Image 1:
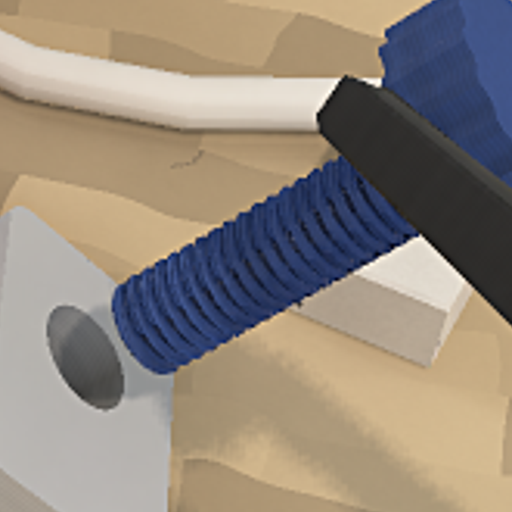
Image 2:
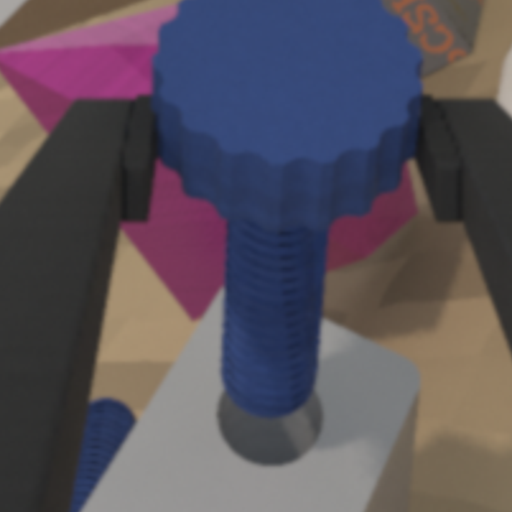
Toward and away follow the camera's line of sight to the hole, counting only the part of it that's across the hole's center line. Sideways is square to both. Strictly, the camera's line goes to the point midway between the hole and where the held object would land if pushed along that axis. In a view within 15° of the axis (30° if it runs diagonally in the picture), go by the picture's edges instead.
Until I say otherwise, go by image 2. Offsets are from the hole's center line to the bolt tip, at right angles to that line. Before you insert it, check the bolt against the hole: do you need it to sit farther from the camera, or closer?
Farther
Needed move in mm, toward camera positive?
-1 mm
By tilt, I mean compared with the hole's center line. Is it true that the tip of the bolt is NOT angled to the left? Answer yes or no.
no
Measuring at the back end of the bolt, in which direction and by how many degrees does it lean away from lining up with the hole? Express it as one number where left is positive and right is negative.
-1.5°
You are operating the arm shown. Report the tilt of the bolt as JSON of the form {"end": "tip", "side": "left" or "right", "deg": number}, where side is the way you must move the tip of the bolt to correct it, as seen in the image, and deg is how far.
{"end": "tip", "side": "right", "deg": 1.5}
